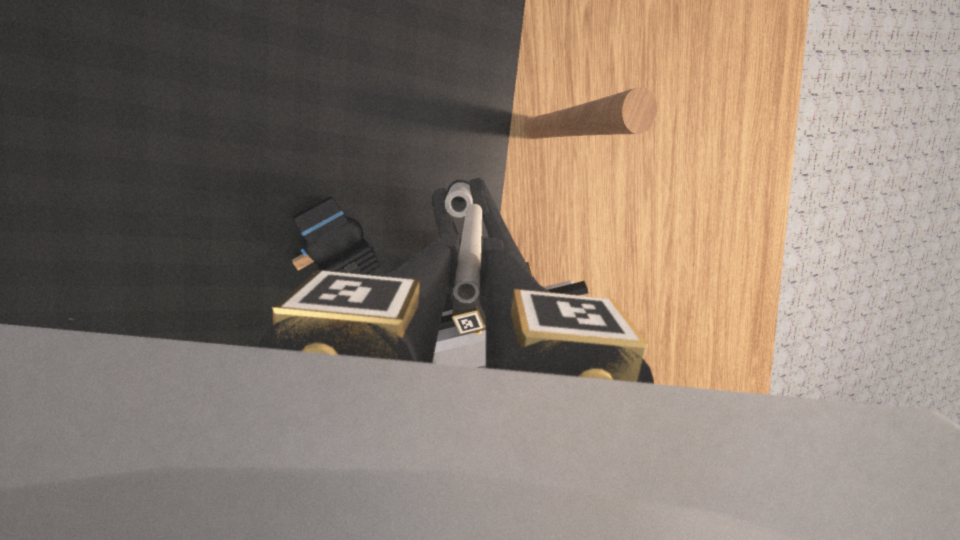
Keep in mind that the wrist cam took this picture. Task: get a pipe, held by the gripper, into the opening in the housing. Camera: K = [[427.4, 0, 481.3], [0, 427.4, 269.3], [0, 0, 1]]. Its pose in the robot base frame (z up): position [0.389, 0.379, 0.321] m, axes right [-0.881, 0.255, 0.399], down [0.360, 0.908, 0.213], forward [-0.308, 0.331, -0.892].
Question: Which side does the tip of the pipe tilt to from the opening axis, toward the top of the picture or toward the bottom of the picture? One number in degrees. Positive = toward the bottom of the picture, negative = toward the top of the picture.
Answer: -2
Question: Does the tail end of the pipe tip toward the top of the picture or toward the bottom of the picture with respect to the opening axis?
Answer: Down
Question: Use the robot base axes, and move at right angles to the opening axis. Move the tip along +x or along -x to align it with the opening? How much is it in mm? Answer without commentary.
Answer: 7 mm +x
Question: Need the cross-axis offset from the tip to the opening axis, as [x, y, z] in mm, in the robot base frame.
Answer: [6.7, -4.8, -3.1]
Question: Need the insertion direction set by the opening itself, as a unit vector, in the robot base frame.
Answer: [-0.42, 0.00, -0.91]
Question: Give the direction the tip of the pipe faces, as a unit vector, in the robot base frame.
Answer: [-0.43, -0.04, -0.90]
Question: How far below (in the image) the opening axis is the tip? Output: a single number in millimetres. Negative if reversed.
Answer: 3
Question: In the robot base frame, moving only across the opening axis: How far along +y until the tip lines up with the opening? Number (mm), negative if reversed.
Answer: -5
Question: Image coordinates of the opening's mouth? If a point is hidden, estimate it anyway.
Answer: (458, 204)
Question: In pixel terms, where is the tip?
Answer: (474, 211)
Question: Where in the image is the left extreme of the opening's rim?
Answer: (450, 204)
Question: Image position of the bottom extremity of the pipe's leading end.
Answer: (474, 219)
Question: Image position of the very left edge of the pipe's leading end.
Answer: (466, 211)
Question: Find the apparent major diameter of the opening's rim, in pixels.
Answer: 16
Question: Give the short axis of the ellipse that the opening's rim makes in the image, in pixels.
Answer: 16
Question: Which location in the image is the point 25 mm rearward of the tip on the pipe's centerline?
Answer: (472, 225)
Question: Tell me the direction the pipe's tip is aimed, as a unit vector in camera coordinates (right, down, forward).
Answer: [0.01, -0.38, 0.92]
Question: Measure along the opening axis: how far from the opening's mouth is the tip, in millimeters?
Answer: Hard to tell from nearly end-on: roughly 0 to 9 mm. A look from the side would settle it.
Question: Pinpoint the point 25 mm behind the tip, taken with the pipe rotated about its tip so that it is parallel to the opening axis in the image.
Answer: (472, 223)
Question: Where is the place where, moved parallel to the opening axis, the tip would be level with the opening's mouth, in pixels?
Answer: (474, 209)
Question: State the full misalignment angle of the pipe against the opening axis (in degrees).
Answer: 2
